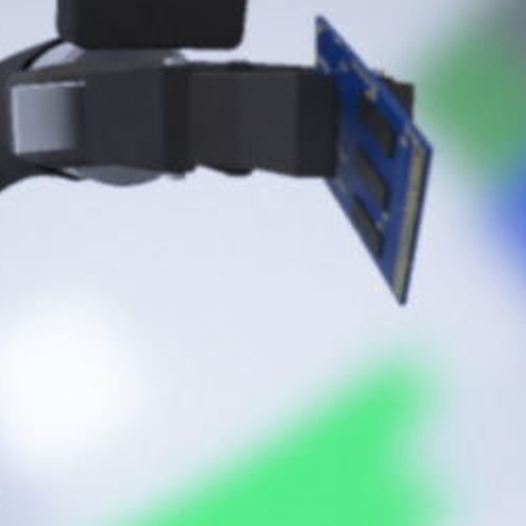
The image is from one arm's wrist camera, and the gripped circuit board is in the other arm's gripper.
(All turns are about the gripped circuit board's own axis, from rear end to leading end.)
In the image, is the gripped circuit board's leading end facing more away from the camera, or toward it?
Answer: Toward

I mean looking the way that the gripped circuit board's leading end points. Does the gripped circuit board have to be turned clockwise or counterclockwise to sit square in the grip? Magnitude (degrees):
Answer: Counterclockwise, 19 degrees
